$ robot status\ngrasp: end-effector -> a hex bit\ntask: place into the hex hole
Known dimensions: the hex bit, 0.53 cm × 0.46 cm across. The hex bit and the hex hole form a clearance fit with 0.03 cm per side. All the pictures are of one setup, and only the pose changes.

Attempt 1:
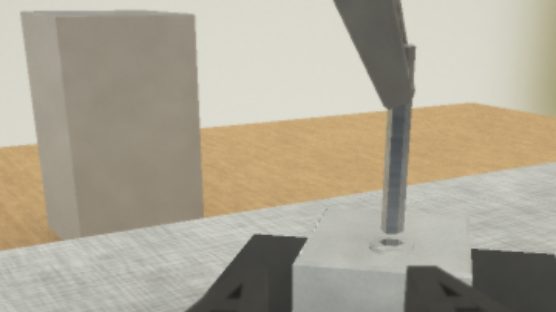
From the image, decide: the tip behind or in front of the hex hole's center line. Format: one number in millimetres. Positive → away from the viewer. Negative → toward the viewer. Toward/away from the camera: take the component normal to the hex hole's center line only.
0.0
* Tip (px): [392, 231]
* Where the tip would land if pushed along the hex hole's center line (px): [391, 242]
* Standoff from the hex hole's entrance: 2.7 mm

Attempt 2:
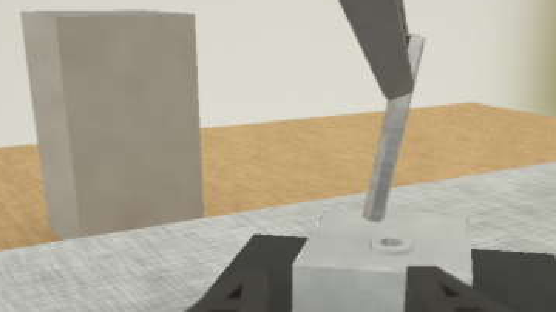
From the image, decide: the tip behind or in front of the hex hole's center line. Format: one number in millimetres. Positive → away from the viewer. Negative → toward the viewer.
1.5
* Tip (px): [372, 218]
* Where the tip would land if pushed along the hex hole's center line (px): [371, 239]
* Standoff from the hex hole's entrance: 5.1 mm

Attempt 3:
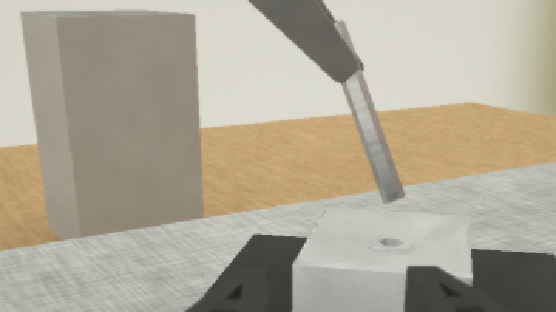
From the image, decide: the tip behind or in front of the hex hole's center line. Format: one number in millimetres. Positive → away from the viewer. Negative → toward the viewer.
-0.1
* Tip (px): [394, 200]
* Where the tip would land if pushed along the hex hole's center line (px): [392, 242]
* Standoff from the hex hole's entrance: 10.0 mm
